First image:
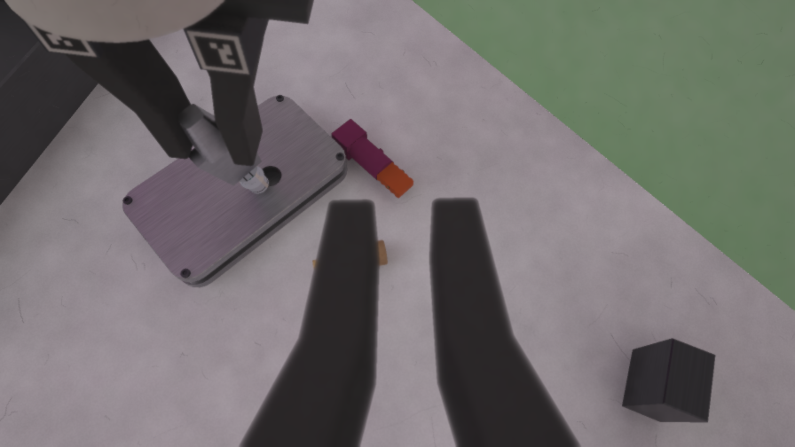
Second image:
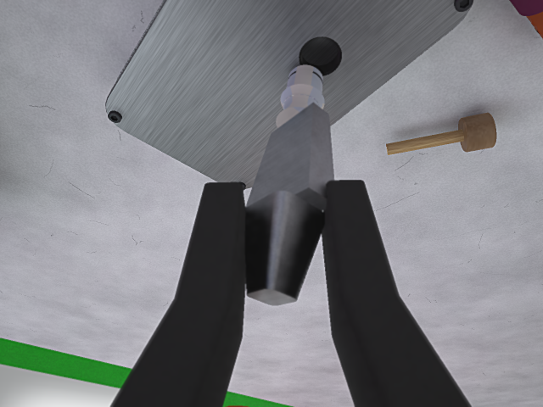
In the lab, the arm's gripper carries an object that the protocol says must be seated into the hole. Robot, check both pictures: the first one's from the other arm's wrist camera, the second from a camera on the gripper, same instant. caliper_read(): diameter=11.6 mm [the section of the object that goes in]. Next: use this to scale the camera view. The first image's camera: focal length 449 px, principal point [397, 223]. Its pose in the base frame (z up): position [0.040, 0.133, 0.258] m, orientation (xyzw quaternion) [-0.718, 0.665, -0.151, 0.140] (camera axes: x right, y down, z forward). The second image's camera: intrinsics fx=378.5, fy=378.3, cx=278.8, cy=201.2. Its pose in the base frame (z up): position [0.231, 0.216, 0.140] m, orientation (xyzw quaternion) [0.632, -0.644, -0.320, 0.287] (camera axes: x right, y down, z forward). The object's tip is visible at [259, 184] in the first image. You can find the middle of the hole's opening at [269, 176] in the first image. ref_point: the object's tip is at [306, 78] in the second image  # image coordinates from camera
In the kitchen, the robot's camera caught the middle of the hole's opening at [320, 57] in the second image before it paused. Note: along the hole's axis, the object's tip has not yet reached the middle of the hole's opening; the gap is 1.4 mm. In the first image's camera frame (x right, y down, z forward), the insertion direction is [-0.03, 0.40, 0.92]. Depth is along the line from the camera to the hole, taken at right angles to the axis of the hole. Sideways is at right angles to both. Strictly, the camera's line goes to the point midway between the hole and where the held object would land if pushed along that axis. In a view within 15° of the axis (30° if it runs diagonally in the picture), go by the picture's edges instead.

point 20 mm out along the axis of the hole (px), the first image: [261, 157]
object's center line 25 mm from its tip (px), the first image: [240, 166]
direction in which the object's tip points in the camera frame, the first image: [0.09, 0.30, 0.95]
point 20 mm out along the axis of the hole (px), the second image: [322, 94]
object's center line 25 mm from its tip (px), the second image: [297, 135]
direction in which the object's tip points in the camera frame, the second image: [0.14, -0.84, 0.53]
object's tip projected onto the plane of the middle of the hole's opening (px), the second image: [305, 76]
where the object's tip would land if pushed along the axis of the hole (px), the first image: [259, 185]

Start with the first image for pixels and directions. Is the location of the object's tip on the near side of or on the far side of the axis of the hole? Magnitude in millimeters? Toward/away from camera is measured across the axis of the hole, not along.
3 mm to the near side

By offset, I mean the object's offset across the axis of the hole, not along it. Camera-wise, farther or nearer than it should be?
Nearer

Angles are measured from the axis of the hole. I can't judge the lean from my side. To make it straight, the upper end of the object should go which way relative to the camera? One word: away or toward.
away

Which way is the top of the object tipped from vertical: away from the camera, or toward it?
toward

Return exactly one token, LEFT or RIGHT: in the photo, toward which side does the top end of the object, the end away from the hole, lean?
LEFT
